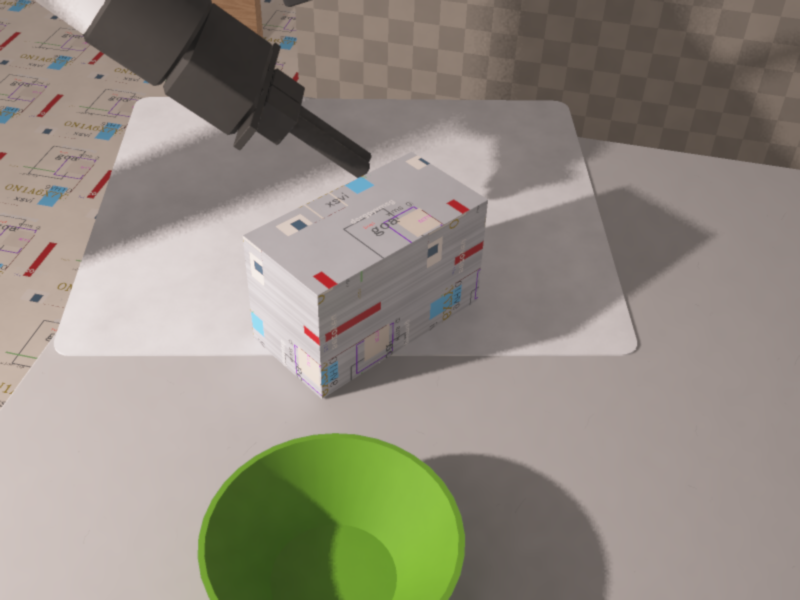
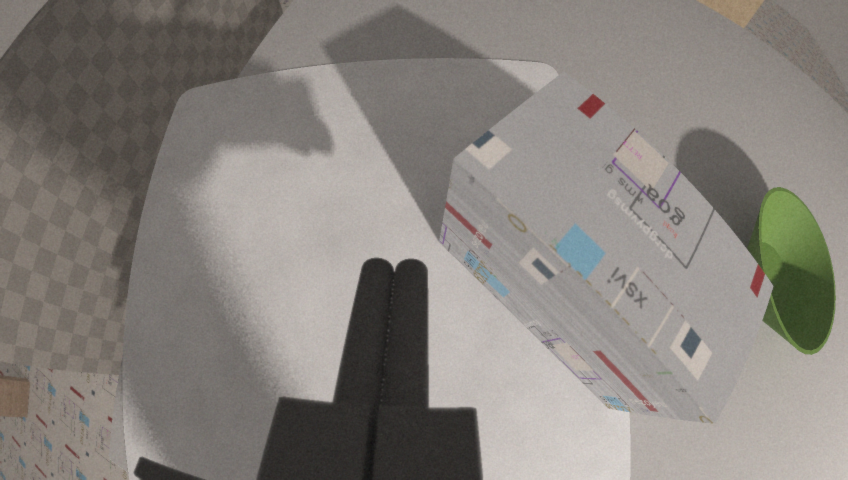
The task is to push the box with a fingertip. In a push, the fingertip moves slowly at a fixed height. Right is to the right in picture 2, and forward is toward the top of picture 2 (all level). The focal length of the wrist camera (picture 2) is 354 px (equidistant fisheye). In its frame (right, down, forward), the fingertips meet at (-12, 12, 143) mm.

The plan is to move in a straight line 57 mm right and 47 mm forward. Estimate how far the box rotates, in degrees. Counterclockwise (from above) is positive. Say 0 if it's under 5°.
-22

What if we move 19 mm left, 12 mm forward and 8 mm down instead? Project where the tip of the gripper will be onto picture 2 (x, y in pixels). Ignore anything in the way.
(353, 248)

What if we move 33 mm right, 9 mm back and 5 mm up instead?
(477, 289)

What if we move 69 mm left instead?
(240, 267)

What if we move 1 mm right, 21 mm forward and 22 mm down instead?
(399, 239)

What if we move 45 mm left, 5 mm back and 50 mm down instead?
(319, 300)

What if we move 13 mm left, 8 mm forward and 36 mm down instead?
(374, 273)

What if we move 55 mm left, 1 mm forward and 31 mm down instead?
(291, 283)
